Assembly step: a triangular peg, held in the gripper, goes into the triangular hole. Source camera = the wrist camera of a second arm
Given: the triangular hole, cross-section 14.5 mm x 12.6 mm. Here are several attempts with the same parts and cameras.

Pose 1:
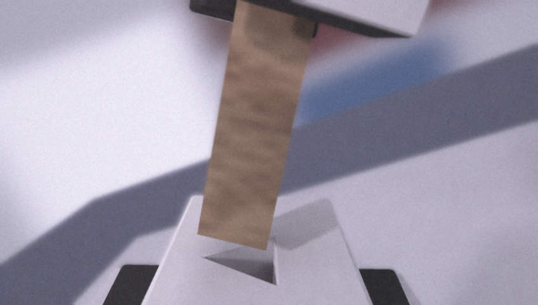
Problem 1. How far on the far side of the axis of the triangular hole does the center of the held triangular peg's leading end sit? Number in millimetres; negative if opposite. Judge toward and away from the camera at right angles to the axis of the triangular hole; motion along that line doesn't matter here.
2
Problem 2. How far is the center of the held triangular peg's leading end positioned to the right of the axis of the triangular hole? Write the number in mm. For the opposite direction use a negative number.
-3
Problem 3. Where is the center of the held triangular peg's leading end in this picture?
(235, 234)
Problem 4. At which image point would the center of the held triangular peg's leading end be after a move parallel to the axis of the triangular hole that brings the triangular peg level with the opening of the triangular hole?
(235, 249)
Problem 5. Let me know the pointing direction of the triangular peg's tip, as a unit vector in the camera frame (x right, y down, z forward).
[-0.20, 0.96, 0.21]

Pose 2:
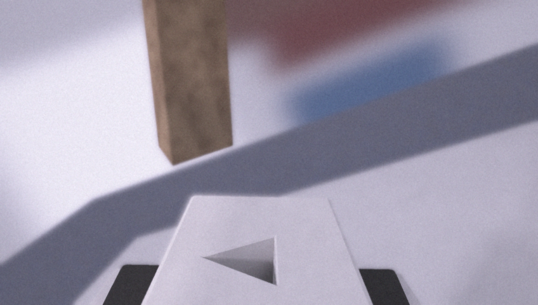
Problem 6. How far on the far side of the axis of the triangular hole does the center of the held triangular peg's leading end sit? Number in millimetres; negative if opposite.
-3
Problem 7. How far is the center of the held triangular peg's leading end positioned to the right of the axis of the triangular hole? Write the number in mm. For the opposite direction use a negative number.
-10
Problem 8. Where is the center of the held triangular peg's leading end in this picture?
(188, 152)
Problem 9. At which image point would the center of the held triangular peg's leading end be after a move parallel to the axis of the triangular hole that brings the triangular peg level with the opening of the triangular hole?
(193, 271)
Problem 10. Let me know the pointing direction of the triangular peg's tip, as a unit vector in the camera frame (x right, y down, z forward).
[0.03, 0.96, 0.27]

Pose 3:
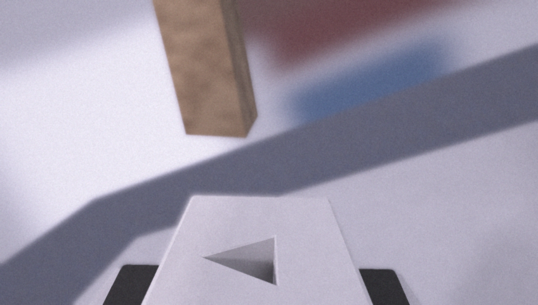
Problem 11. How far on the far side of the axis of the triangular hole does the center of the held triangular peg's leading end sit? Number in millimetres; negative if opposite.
-3
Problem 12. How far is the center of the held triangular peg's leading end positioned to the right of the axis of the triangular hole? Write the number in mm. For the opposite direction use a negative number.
-3
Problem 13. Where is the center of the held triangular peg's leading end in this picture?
(230, 129)
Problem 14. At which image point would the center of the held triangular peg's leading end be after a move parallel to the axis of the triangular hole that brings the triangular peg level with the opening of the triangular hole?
(230, 267)
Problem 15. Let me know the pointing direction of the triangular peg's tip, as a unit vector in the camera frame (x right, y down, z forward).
[0.17, 0.93, 0.32]

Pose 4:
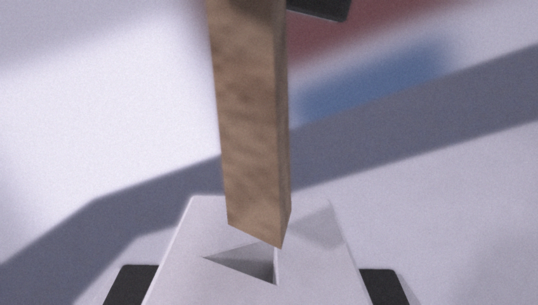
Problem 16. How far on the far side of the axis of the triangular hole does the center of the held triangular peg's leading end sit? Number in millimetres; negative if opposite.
0
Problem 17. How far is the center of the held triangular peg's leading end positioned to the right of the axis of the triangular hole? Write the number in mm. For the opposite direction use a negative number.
3
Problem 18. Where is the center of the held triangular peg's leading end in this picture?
(266, 227)
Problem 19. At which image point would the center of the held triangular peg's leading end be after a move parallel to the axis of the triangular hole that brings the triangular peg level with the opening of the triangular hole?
(265, 256)
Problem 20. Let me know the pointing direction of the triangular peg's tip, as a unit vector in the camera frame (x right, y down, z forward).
[0.05, 0.93, 0.37]

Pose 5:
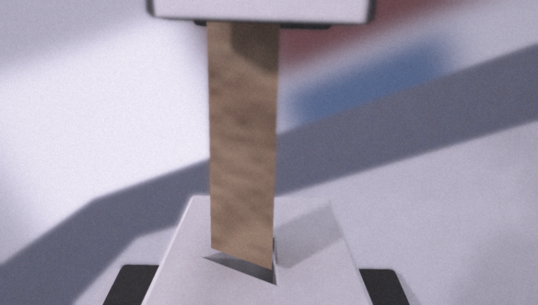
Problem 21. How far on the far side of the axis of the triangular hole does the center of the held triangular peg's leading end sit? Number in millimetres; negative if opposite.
0
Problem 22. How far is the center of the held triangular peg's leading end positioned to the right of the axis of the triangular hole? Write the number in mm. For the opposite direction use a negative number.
0
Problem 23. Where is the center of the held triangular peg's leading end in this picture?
(251, 248)
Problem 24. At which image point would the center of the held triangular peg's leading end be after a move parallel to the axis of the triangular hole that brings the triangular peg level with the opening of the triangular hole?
(251, 256)
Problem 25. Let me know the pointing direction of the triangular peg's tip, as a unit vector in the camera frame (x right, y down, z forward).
[-0.03, 0.96, 0.29]

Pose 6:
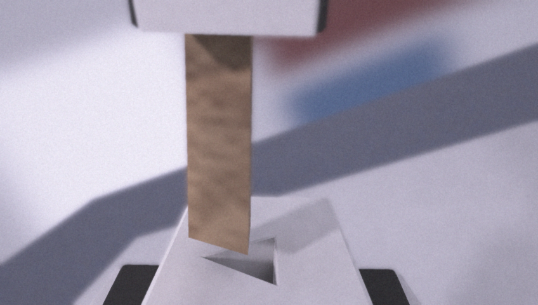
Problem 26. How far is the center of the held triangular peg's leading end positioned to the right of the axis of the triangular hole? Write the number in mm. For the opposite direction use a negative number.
-4
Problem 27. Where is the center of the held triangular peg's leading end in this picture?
(229, 238)
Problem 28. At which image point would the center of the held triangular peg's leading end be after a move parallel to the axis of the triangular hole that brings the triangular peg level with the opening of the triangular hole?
(229, 256)
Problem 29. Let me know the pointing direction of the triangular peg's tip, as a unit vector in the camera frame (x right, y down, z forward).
[-0.02, 0.98, 0.21]

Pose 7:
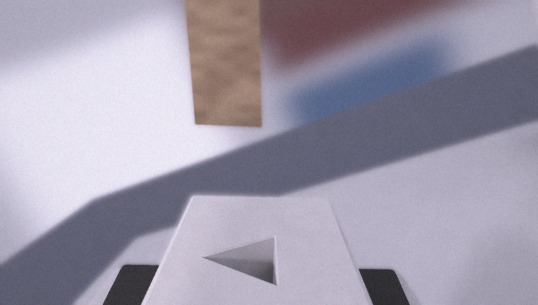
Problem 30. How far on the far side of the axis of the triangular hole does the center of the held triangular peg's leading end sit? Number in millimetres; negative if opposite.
7
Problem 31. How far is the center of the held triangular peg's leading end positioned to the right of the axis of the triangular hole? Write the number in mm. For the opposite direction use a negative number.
-3
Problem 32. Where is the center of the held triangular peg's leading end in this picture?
(234, 121)
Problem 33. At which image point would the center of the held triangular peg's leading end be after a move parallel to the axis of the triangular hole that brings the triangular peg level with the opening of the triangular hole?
(234, 235)
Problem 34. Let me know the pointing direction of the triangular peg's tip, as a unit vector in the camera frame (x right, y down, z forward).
[0.02, 0.96, 0.29]

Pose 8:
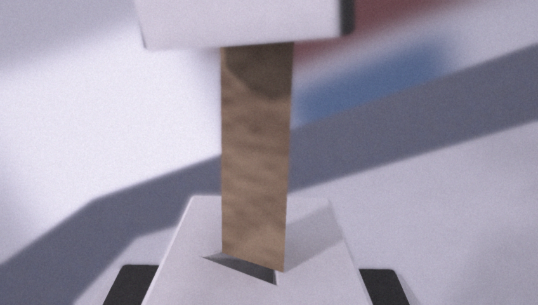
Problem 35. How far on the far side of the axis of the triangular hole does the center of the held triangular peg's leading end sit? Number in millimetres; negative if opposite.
1
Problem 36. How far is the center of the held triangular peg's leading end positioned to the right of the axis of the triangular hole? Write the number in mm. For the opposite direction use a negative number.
2
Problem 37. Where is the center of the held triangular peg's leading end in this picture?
(261, 252)
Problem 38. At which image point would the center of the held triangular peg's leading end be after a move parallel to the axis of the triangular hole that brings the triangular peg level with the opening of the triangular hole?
(261, 253)
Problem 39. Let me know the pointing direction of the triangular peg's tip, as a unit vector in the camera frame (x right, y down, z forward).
[-0.03, 0.96, 0.29]
